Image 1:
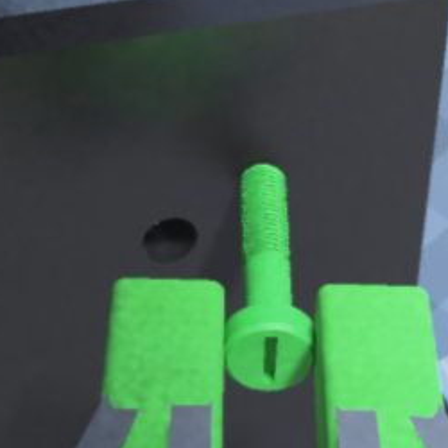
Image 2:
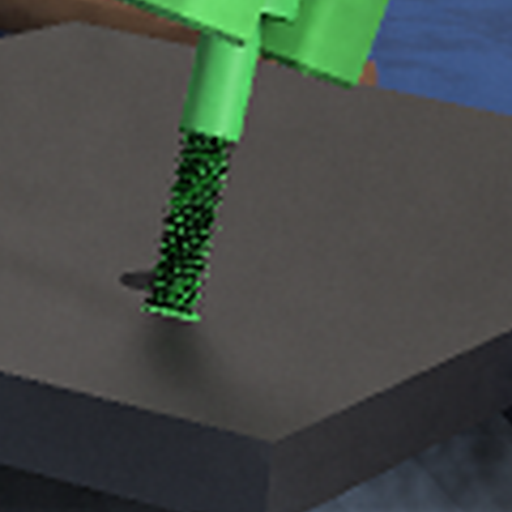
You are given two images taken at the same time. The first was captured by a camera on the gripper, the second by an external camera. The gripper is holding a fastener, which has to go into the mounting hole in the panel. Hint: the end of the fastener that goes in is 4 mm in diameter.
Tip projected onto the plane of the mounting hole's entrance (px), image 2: [168, 325]
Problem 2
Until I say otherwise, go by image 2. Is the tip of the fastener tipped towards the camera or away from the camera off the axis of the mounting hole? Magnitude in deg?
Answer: Towards, 15 degrees
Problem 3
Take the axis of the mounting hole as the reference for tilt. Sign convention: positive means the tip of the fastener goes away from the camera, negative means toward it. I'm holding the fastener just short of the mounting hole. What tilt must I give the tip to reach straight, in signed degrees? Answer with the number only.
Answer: 15
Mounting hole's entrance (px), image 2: [157, 282]
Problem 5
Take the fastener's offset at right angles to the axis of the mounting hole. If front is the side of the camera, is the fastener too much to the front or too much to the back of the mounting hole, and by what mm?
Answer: Too much to the front, 10.0 mm.
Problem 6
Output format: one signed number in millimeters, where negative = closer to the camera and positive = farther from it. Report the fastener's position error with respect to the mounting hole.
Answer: -10.0
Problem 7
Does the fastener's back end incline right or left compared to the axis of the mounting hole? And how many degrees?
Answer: Right, 6 degrees
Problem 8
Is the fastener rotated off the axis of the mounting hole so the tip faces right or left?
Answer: Left
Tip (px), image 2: [169, 315]
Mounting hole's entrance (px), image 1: [169, 240]
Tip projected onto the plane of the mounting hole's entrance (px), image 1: [260, 176]
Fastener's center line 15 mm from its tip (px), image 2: [219, 84]
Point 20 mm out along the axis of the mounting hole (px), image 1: [234, 392]
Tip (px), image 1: [262, 181]
